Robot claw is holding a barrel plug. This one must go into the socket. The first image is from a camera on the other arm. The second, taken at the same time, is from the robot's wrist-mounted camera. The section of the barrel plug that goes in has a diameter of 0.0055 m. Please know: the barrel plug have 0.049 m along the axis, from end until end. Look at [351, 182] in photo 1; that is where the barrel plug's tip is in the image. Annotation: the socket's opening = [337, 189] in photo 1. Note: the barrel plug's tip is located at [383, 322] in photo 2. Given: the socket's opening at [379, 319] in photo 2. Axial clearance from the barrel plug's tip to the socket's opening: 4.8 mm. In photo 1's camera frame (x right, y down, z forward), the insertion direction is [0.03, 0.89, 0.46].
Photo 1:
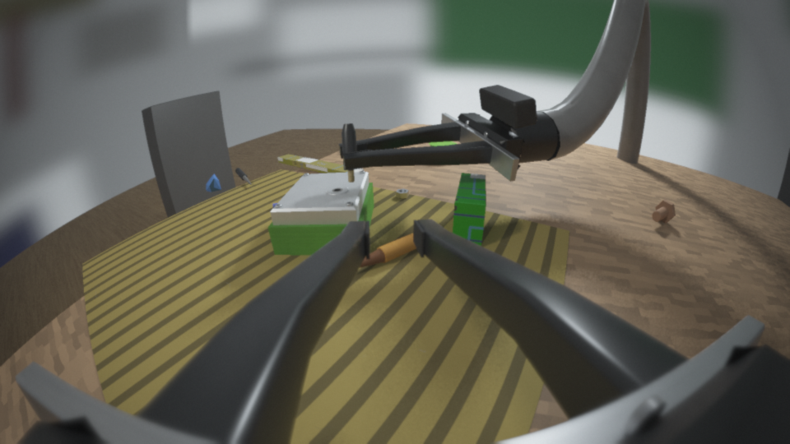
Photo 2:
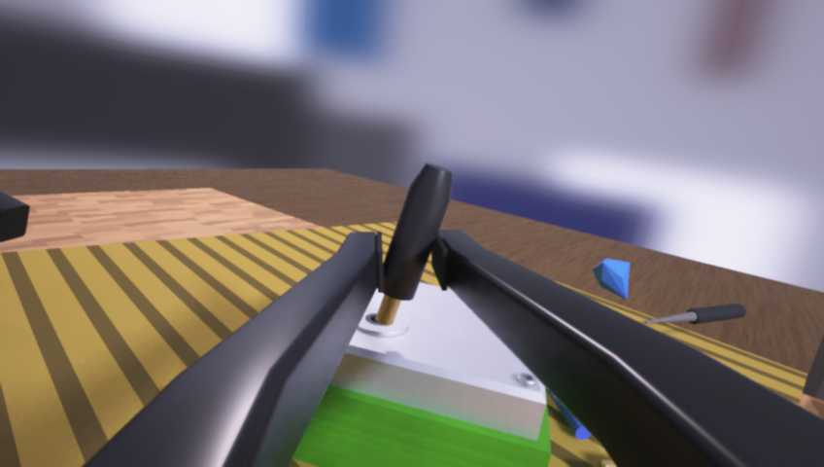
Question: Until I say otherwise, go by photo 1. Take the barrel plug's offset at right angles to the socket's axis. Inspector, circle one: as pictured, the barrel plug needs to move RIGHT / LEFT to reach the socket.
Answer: Left
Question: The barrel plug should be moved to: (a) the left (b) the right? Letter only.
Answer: a
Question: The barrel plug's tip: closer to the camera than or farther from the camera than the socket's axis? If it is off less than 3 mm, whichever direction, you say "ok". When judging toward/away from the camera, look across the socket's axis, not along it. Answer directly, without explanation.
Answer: ok
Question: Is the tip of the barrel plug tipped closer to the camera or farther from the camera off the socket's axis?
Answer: closer
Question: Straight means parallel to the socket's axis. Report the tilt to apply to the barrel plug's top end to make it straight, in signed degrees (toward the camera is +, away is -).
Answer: +11°
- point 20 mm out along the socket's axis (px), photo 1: [334, 167]
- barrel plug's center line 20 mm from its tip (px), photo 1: [350, 158]
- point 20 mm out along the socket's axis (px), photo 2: [387, 261]
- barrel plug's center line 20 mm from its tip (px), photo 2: [405, 263]
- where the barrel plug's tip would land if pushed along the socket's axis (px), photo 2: [381, 337]
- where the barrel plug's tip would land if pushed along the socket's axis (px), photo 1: [352, 187]
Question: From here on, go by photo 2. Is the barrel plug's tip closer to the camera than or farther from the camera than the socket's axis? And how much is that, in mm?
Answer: 12.6 mm closer
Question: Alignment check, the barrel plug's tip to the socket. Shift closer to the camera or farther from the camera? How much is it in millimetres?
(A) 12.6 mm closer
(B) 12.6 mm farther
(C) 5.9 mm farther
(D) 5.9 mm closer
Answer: B
